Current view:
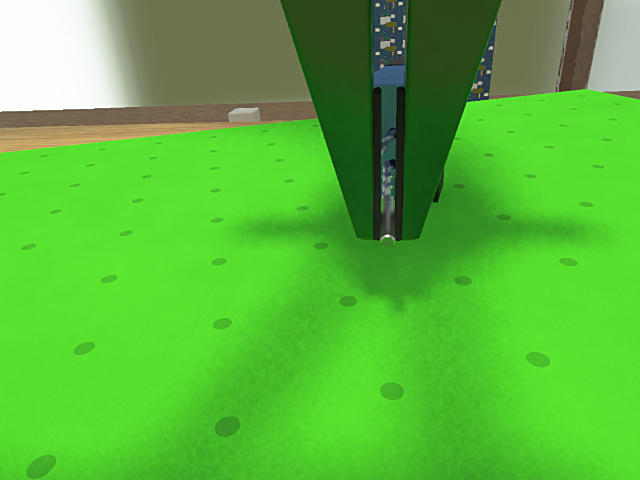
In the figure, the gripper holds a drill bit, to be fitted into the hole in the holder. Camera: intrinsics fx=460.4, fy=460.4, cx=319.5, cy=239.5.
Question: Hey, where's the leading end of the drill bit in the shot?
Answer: x=388, y=165
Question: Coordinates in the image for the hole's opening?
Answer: x=392, y=164
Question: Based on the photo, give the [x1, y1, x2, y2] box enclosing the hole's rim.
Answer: [387, 159, 398, 169]
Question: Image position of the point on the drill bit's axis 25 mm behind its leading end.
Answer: x=388, y=196
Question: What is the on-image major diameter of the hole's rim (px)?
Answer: 11
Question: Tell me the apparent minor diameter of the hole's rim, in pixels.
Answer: 10
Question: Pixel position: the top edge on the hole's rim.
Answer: x=393, y=159
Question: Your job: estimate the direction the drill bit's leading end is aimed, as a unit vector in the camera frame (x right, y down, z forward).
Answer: [0.13, -0.46, 0.88]
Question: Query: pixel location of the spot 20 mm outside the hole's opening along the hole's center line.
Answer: x=378, y=186
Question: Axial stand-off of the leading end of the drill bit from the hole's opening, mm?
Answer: 7.2 mm
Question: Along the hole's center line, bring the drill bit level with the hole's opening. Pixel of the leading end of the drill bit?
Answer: x=393, y=157
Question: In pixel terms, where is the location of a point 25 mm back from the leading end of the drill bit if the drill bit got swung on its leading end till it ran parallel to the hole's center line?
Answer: x=368, y=195
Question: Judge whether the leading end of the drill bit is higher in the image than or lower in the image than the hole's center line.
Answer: higher
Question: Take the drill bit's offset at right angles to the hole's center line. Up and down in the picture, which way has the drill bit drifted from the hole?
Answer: Up
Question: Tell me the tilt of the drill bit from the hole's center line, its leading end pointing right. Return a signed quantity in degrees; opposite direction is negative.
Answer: -12
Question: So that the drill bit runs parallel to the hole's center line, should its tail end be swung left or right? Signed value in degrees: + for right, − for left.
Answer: -12
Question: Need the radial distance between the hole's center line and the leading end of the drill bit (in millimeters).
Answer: 2.1
